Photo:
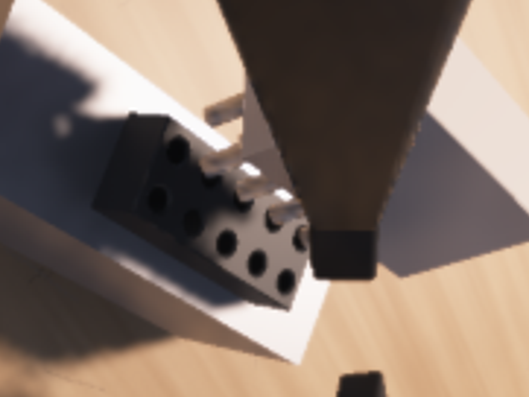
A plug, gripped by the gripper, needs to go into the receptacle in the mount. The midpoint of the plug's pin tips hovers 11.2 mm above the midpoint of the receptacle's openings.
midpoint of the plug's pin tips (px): (275, 191)
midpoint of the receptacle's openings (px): (235, 220)
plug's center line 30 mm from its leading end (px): (452, 130)
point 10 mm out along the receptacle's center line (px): (282, 227)
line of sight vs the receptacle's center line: 45.7°
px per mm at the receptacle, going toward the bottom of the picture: 6.3
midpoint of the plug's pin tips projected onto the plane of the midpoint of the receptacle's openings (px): (222, 186)
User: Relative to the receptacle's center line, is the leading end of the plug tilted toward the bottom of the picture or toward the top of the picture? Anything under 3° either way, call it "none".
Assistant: down
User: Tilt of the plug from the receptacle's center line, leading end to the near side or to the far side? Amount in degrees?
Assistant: near side, 8.9°
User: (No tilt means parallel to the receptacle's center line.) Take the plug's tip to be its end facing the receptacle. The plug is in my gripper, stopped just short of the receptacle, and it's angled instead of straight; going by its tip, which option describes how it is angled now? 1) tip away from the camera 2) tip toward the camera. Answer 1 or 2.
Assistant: 2
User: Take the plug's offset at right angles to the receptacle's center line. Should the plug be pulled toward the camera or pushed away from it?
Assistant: pushed
